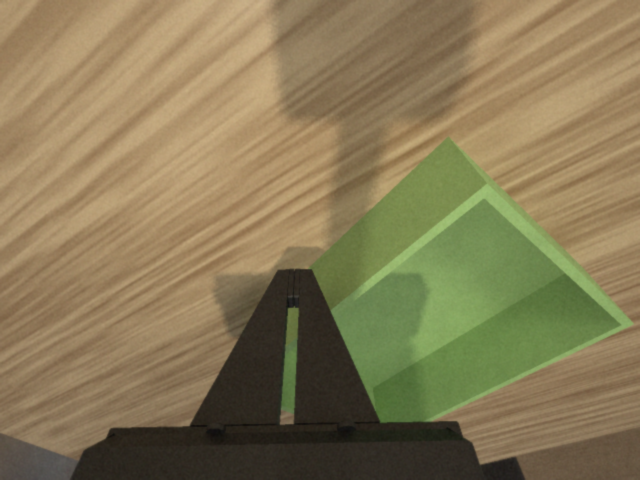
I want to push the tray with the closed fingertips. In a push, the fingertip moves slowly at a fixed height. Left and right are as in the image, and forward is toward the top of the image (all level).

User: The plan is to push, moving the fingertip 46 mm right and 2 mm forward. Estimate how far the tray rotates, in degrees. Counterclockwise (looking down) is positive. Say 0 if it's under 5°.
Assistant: -17
